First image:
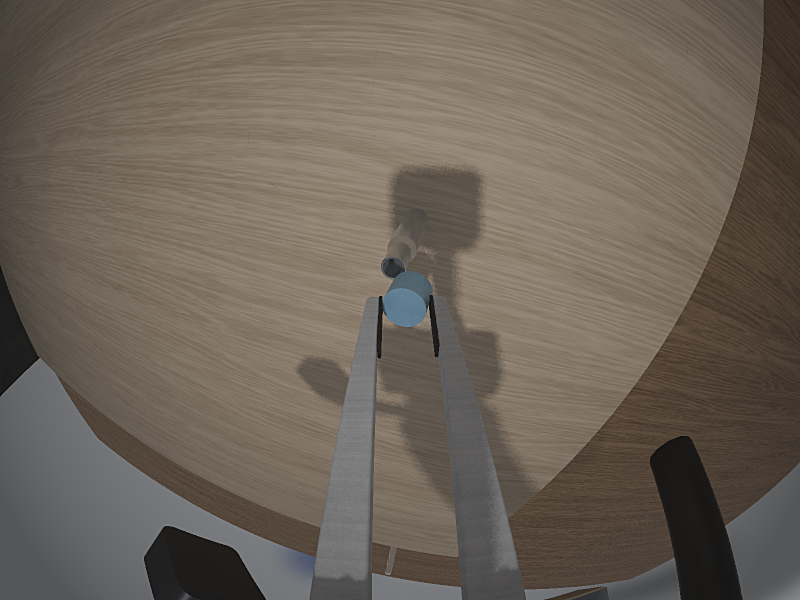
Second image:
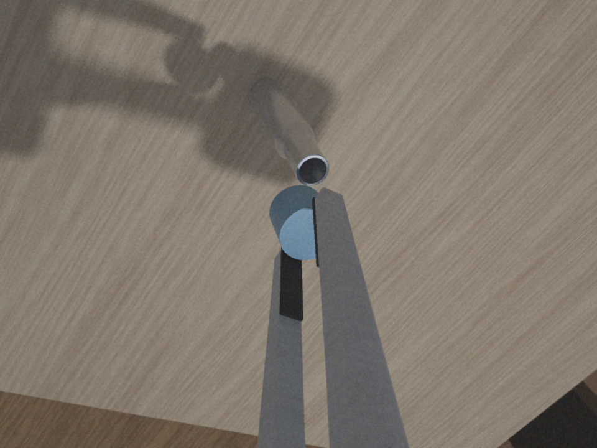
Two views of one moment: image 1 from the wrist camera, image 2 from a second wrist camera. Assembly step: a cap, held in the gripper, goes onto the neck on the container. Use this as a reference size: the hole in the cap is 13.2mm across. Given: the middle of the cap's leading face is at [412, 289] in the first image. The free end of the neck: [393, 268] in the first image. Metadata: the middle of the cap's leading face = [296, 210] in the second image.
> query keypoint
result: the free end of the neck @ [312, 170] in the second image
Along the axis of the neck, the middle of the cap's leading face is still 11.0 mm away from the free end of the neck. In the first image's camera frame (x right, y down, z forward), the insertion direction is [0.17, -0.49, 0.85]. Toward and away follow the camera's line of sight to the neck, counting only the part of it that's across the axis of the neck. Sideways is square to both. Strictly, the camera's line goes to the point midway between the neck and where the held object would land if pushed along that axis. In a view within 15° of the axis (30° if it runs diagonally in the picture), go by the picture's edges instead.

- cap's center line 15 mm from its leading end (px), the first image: [404, 307]
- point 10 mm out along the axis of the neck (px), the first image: [388, 277]
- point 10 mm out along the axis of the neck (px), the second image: [321, 185]
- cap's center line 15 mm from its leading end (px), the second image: [309, 233]
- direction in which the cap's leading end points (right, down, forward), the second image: [-0.25, -0.49, 0.84]
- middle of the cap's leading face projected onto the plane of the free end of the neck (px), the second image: [288, 193]
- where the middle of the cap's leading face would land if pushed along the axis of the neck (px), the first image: [415, 278]

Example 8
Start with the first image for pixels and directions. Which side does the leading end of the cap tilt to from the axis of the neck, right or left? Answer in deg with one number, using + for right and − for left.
3.1

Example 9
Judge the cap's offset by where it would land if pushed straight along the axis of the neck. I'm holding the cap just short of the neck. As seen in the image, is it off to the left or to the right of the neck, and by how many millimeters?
To the right, 11 mm

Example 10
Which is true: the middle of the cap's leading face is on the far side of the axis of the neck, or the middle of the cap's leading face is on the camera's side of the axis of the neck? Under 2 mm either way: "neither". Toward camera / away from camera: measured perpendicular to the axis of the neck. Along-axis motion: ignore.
neither

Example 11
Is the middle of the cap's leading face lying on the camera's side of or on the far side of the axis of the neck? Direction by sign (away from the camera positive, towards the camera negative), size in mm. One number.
1
